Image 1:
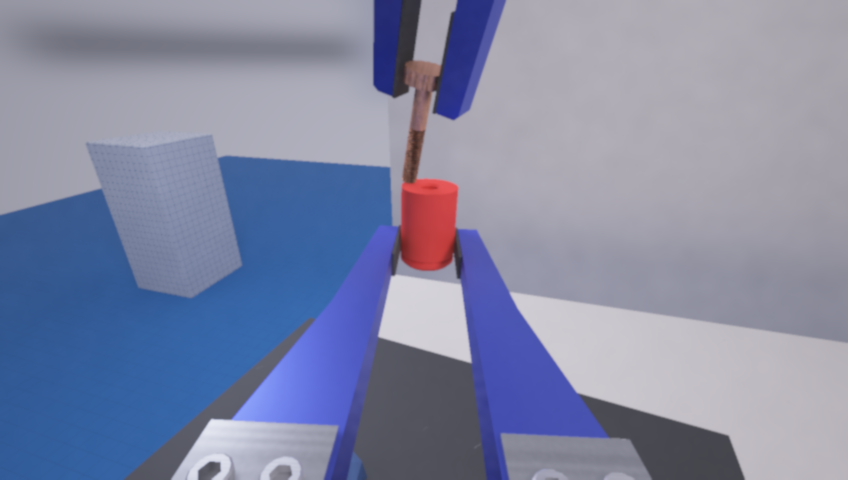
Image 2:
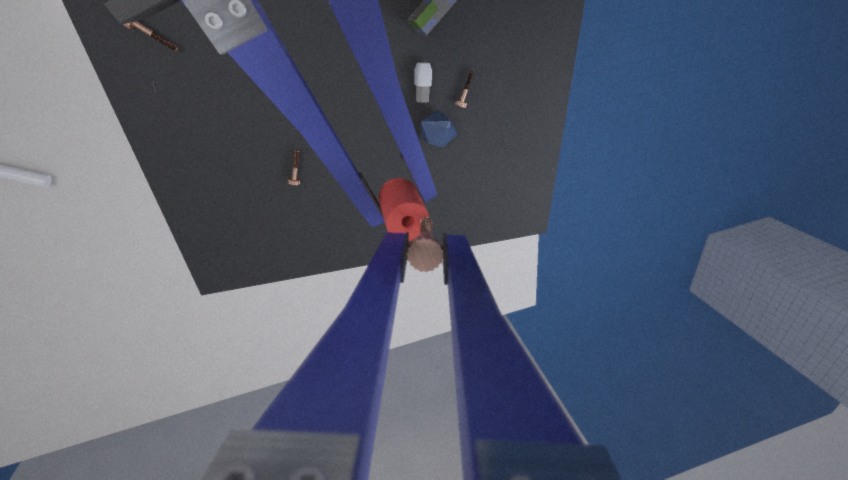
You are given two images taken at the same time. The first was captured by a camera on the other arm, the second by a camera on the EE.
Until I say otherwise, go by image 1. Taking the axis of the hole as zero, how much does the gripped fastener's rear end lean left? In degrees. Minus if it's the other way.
-8
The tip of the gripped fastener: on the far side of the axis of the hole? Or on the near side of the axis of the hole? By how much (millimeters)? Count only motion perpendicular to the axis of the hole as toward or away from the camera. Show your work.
Image 1: tip at x=409, y=180, hole at x=429, y=186
Image 2: tip at x=426, y=221, hole at x=408, y=222
Let g be the gap along the axis, d the offset away from image 1's camera, and s the offset to the right in image 1
s ≈ -6.7 mm
In image 1 it looks 1.7 mm out along the axis: 0.96 g + 0.27 d + 0.01 s = 1.7
In image 2 it looks 2.5 mm out along the axis: 0.53 g + 0.84 d + 0.11 s = 2.5
Solving: g = 0.9 mm, d = 3.3 mm
=> far side, 3.3 mm
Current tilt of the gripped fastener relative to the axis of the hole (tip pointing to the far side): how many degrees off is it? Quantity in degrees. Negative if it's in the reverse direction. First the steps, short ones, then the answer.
If it were straight, the gripped fastener would be seen about 75° from end-on
It's seen about 58° from end-on
Its rear end leans 75 - 58 = 17° to the near side, so its tip points to the far side
=> 17
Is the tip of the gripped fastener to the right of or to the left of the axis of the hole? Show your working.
Tip at x=409, y=180, hole at x=429, y=186
Gap along the axis ≈ 0.9 mm
Pushed straight in, it lands at x=408, y=182
Its miss has a component of 21.0 px left
Scale that way ≈ 3.12 px/mm
Offset = 21.0 / 3.12 = 6.7 mm
=> left
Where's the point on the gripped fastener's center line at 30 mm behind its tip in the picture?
x=424, y=86
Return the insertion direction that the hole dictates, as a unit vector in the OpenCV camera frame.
[-0.03, 0.91, 0.41]
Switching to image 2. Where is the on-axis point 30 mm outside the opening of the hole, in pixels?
x=424, y=265
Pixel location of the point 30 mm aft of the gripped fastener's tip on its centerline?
x=425, y=250
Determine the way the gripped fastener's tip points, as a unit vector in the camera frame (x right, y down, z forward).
[0.02, -0.36, 0.93]
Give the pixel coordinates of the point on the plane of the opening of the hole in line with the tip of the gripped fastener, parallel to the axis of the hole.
x=426, y=220
